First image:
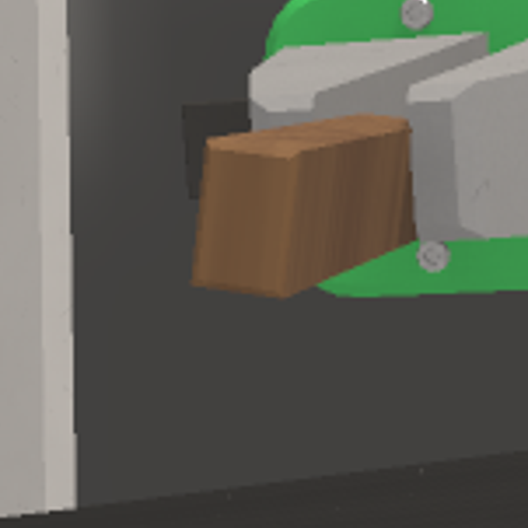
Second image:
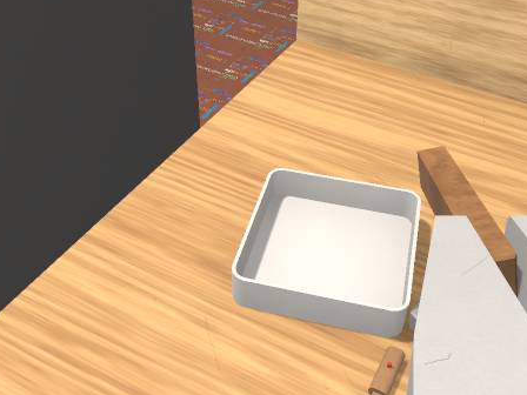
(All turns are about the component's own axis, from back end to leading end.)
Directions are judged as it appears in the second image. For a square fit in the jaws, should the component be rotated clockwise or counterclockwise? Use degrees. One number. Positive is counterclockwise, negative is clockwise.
-11

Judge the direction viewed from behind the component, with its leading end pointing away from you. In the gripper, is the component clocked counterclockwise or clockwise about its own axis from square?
Counterclockwise

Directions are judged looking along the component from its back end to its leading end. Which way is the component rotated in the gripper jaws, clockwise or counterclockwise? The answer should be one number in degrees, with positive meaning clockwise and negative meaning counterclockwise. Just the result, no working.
-11

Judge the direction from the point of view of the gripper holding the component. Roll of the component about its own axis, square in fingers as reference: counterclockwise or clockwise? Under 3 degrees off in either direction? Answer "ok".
Counterclockwise
